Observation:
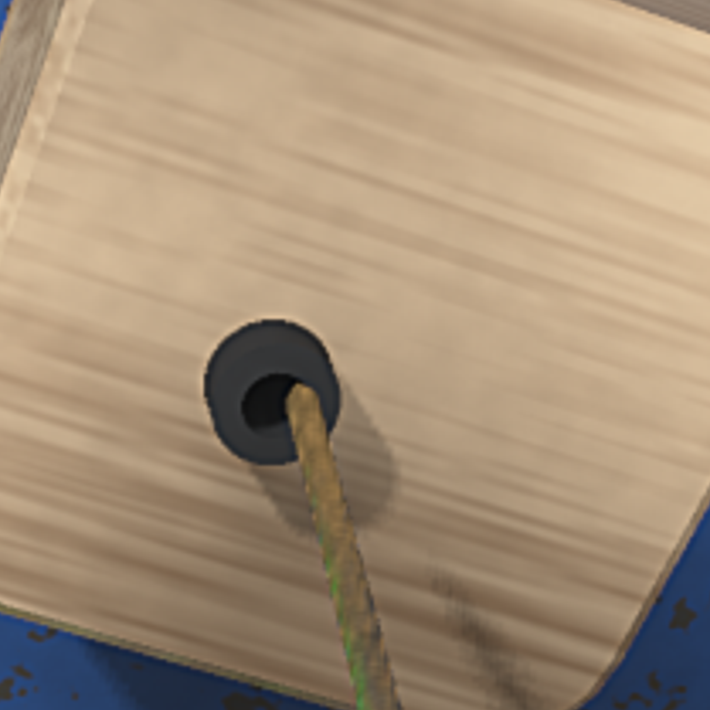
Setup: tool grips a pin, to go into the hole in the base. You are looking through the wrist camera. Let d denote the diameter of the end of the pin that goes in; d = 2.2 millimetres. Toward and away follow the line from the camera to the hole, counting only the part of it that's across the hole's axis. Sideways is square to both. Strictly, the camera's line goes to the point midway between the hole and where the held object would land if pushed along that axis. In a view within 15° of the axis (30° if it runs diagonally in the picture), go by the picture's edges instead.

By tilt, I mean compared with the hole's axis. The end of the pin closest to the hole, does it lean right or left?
It leans right.

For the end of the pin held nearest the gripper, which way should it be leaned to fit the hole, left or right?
right

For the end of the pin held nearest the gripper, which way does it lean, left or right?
left

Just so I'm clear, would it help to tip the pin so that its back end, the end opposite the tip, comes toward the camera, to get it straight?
No

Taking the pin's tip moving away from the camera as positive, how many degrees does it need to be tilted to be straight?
-4°

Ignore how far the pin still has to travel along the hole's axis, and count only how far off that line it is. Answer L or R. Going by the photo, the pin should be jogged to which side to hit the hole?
L

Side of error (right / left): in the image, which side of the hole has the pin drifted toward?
Right

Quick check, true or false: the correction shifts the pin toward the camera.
False
